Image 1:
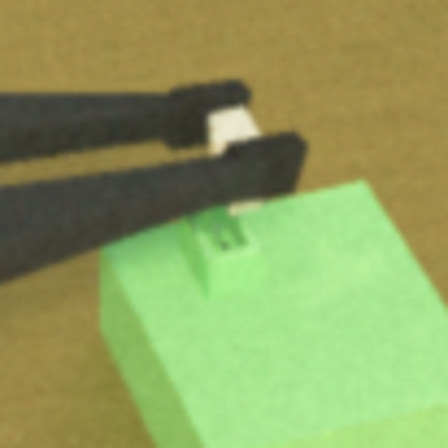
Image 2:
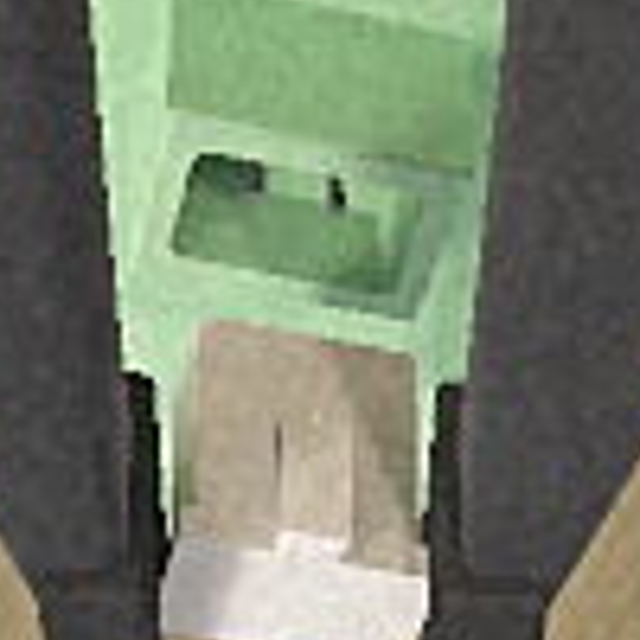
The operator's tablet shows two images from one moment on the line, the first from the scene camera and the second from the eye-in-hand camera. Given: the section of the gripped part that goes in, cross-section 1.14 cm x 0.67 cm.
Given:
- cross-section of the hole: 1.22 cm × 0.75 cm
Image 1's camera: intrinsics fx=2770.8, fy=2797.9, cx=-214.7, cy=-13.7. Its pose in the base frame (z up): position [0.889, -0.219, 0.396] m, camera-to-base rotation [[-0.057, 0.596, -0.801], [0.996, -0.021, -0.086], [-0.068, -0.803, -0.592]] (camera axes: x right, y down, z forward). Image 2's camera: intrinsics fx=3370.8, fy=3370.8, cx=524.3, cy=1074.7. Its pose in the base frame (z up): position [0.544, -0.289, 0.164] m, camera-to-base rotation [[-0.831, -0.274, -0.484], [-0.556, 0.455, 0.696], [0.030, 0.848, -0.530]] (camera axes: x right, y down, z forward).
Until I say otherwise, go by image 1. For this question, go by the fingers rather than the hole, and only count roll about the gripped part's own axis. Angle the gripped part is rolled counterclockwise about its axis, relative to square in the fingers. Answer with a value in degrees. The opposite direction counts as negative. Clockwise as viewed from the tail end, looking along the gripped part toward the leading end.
-13
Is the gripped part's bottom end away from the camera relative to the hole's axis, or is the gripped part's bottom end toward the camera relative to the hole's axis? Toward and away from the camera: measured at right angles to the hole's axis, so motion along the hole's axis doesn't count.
Away
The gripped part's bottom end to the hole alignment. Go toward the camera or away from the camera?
Toward
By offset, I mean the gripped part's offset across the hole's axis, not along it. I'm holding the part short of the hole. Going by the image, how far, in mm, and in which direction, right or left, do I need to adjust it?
2 mm, left
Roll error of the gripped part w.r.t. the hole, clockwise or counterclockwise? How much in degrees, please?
0°
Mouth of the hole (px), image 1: (221, 229)
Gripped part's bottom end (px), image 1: (235, 193)
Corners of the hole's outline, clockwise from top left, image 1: (192, 213), (228, 205), (251, 245), (214, 253)
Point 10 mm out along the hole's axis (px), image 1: (222, 189)
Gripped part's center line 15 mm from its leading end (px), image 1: (237, 133)
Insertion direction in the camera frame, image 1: [0.07, 0.80, 0.59]
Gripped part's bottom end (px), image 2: (294, 375)
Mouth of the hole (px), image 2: (296, 225)
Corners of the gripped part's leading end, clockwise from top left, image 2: (198, 309), (419, 350), (386, 439), (171, 400)
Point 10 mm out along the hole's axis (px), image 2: (294, 368)
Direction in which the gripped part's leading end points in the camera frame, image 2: [-0.03, -0.85, 0.53]
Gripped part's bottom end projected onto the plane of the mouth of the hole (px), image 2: (295, 267)
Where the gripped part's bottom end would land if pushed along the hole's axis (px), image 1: (234, 223)
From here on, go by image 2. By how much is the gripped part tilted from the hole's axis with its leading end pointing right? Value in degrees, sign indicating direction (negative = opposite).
0
